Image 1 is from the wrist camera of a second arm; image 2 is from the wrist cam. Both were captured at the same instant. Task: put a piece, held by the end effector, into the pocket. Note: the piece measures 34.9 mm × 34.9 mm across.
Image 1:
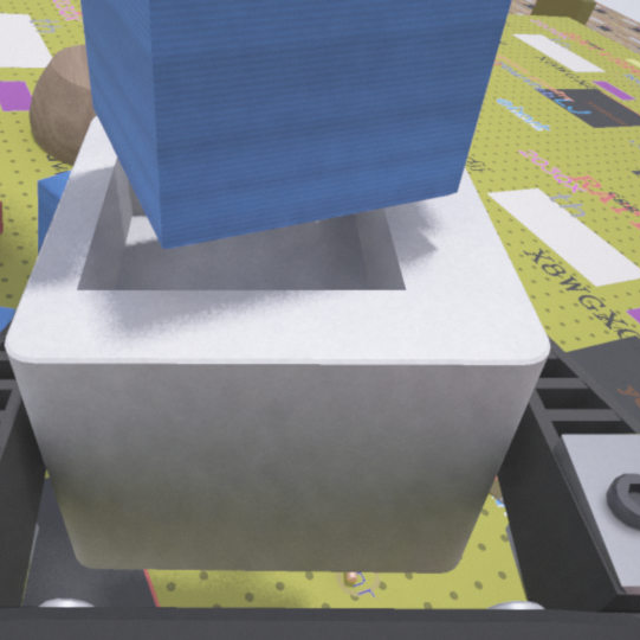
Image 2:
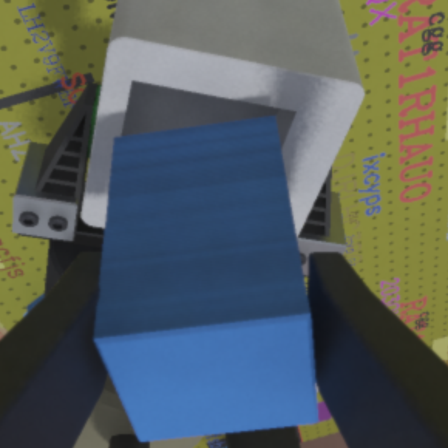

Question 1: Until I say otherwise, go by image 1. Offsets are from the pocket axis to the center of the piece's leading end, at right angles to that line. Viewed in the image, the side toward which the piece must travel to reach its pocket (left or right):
Left
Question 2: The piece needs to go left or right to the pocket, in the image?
Left
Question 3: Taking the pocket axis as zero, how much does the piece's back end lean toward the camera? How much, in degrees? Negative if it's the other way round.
-1
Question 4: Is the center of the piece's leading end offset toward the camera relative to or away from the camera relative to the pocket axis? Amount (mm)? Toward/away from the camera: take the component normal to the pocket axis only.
0.4 mm toward
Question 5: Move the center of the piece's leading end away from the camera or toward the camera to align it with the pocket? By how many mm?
0.4 mm away
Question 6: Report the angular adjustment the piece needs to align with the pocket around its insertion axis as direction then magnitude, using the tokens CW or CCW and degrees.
CW 21
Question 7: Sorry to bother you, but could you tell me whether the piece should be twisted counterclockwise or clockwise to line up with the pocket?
Clockwise
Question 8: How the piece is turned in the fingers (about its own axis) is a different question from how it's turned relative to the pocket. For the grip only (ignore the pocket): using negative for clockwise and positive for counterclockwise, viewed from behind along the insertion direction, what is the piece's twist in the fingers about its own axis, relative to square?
8°
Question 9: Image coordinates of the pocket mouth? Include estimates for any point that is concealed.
(241,201)
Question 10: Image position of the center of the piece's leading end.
(258,151)
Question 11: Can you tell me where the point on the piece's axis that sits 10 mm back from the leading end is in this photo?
(262,72)
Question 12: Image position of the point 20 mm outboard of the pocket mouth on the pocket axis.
(240,50)
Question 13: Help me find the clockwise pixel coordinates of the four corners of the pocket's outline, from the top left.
(122,137), (363,136), (406,290), (76,290)
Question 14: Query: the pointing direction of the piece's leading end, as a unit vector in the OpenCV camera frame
[-0.02, 0.75, 0.66]
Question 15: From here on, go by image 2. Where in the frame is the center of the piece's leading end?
(205,182)
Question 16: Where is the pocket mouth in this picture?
(197,157)
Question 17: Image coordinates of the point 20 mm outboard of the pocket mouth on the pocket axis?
(196,219)
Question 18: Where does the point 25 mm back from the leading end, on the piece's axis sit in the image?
(210,267)
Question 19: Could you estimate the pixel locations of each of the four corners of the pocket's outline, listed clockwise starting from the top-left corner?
(131,80), (296,111), (252,222), (108,199)
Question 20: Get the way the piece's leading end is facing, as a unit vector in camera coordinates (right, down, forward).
[-0.04, -0.66, 0.75]
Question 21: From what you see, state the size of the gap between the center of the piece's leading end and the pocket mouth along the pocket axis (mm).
7.6
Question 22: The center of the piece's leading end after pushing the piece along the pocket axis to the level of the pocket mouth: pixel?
(205,160)
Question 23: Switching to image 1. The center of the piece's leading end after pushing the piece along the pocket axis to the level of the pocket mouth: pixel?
(257,203)
